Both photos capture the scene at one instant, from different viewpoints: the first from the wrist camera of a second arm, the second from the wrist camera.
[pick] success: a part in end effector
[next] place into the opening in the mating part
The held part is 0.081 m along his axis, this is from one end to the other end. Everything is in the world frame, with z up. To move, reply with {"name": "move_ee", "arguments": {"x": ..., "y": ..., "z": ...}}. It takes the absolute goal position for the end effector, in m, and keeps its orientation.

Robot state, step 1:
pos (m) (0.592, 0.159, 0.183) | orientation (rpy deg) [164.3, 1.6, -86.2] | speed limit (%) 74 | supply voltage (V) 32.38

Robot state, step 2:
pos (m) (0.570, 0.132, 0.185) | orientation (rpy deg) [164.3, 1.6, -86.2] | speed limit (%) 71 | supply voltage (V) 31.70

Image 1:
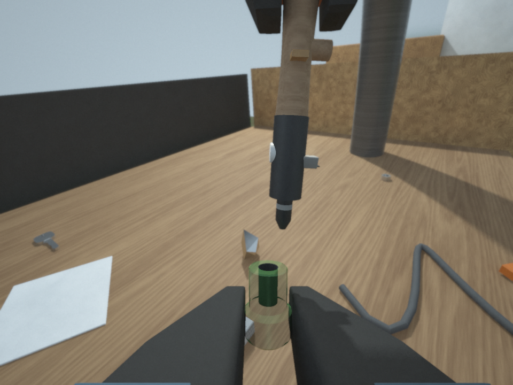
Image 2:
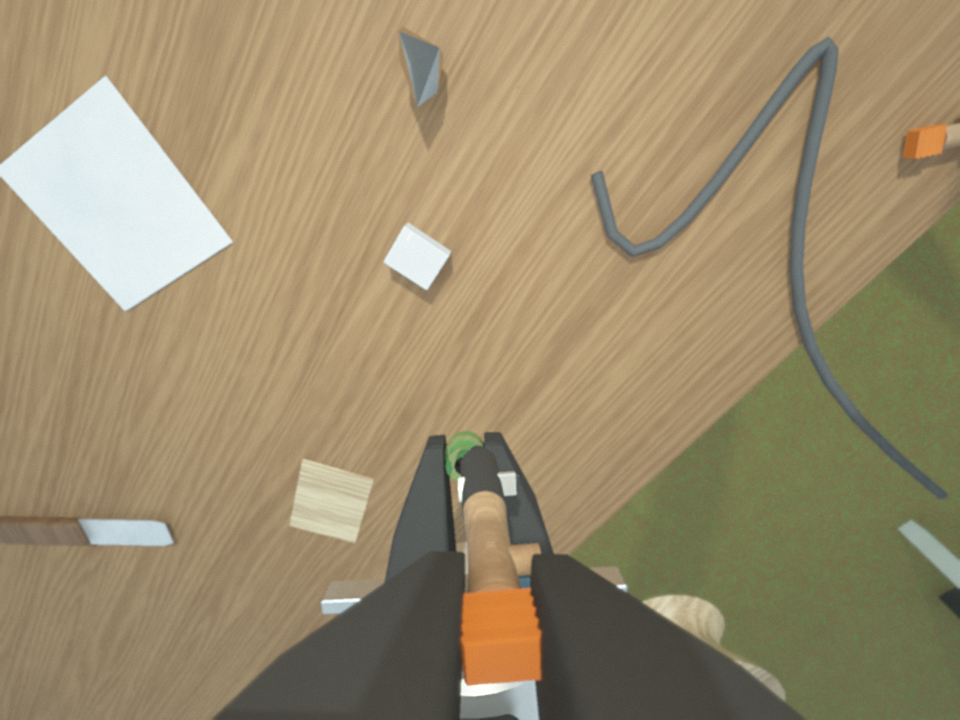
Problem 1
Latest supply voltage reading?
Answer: 31.70 V
